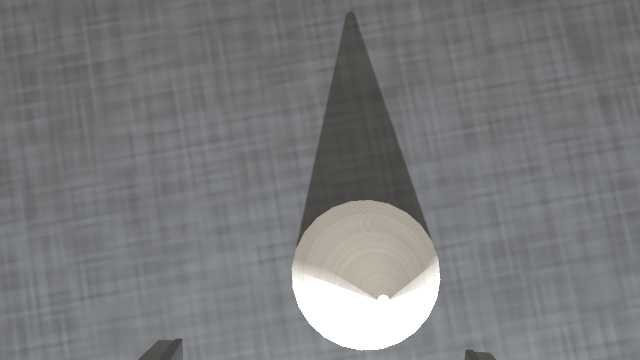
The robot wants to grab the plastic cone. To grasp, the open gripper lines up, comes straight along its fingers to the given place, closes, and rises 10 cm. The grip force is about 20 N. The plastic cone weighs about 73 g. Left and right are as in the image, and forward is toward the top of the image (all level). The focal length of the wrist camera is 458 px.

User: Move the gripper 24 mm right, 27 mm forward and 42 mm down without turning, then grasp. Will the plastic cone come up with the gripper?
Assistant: No
